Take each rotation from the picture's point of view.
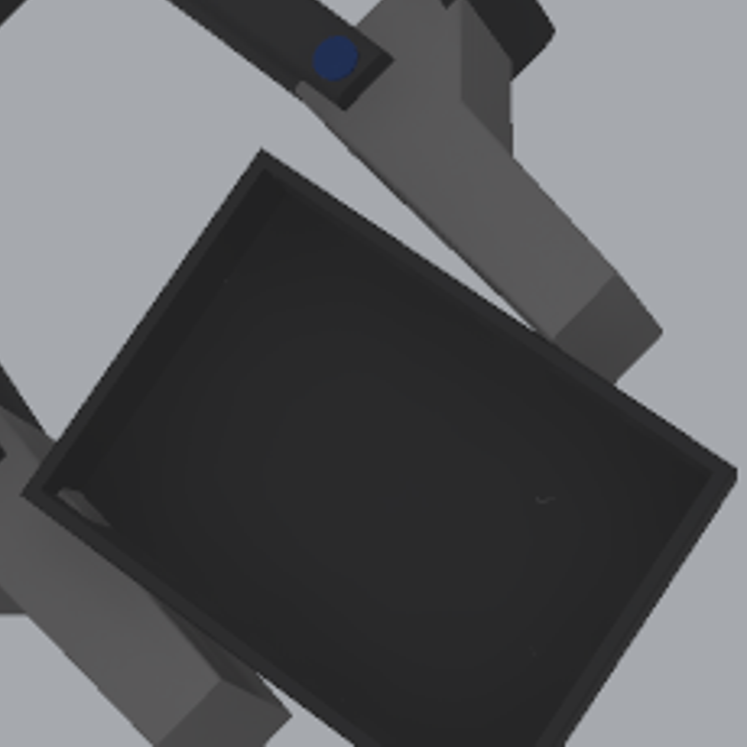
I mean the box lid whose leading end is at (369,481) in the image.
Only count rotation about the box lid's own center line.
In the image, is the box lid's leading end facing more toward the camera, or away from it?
Toward
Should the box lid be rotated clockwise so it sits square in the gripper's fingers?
Yes
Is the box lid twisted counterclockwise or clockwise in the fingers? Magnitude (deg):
Counterclockwise, 10°
